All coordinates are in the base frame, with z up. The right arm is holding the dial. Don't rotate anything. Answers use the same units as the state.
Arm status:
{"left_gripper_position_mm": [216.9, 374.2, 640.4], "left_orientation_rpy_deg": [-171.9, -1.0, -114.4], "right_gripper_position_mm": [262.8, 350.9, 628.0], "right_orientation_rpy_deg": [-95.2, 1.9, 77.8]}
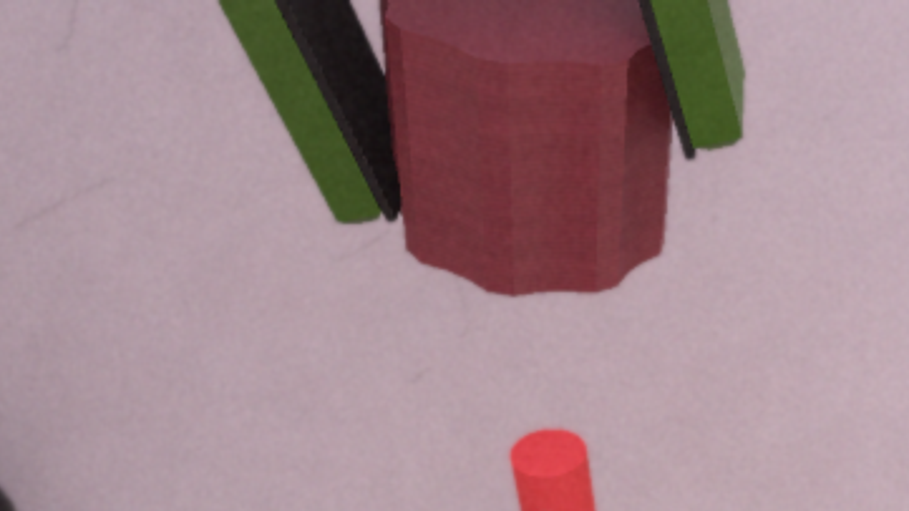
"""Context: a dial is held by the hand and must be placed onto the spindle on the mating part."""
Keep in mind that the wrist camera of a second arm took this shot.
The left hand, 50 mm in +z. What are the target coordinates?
[216.9, 374.2, 690.4]
